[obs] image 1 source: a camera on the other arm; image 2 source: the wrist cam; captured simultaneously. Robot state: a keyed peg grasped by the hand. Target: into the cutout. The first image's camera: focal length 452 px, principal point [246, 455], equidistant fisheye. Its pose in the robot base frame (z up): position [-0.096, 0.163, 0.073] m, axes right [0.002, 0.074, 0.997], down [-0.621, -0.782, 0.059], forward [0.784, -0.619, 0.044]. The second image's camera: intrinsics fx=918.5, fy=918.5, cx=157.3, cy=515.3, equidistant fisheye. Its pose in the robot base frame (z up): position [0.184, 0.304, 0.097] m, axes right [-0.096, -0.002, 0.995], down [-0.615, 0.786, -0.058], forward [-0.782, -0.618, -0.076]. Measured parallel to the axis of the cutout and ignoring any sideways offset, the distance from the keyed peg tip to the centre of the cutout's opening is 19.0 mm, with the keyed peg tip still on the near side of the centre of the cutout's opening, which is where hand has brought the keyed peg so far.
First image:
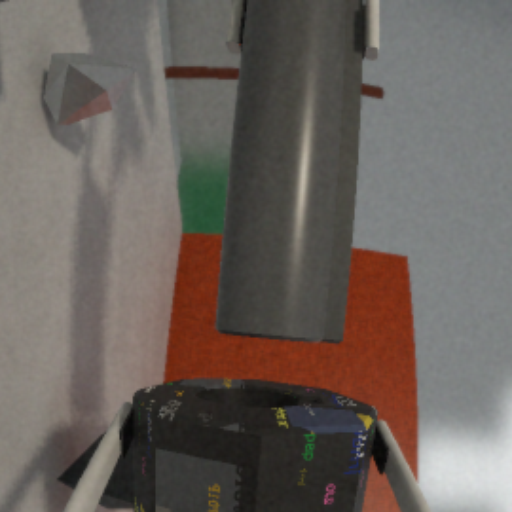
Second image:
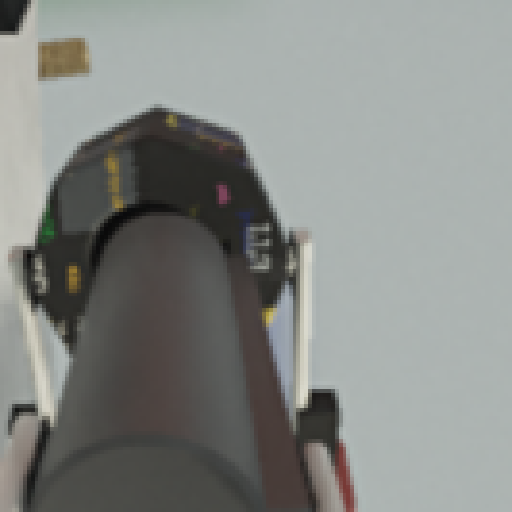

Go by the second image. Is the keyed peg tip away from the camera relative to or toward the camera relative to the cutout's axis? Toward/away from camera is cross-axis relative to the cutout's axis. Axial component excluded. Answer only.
toward

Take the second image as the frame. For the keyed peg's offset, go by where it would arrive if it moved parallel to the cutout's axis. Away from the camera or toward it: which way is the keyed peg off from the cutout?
toward

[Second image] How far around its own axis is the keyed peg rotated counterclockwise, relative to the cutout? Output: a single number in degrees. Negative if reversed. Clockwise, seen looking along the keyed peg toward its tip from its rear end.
0.1

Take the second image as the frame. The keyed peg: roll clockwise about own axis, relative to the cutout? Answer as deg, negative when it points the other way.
-0.1
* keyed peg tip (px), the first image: [269, 336]
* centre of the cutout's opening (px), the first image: [249, 394]
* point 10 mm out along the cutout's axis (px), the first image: [251, 363]
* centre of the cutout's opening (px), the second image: [148, 259]
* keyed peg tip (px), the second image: [163, 273]
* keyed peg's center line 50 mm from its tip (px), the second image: [159, 338]
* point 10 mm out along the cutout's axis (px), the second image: [147, 269]
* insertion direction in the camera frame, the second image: [0.03, -0.53, 0.85]
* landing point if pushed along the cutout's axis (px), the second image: [165, 255]
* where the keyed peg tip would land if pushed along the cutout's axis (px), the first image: [264, 395]
